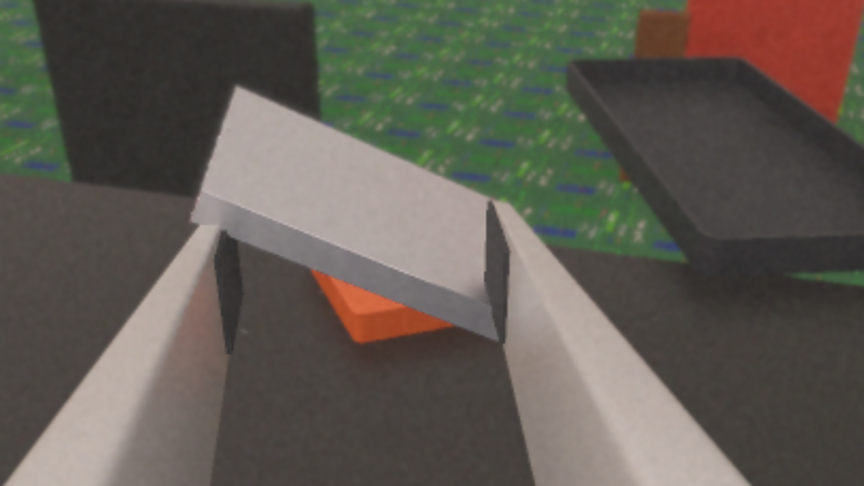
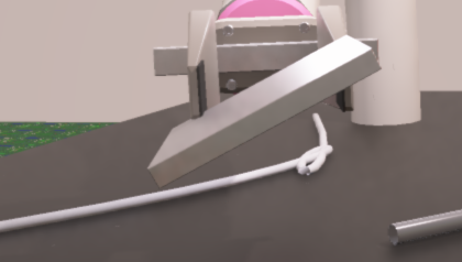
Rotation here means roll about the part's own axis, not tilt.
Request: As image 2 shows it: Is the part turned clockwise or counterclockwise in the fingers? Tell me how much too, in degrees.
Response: 26 deg counterclockwise
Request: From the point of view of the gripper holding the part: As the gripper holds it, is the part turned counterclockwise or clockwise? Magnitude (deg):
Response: 26 deg clockwise
